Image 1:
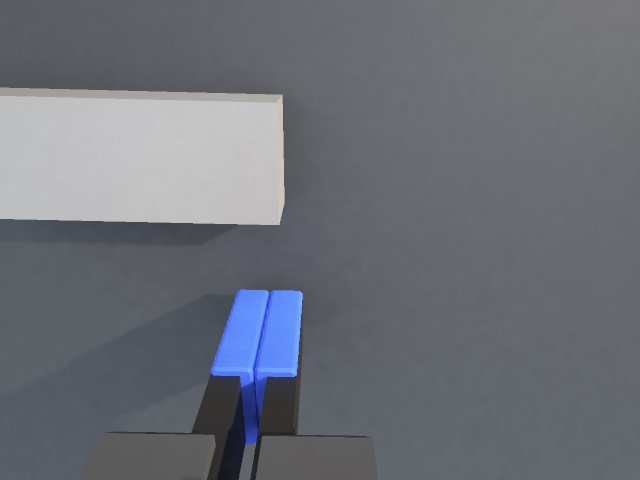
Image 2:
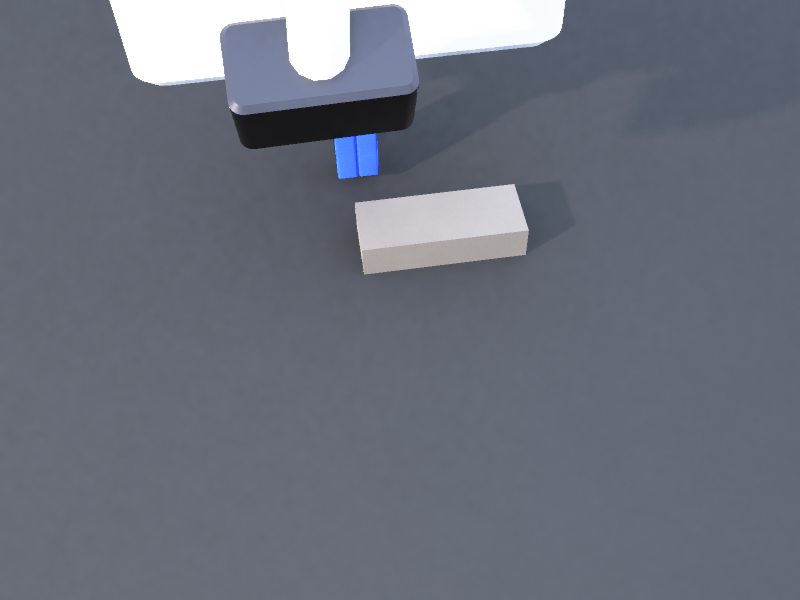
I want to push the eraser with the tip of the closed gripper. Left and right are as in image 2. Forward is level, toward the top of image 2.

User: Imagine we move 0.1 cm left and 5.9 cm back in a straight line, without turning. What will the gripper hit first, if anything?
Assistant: The eraser
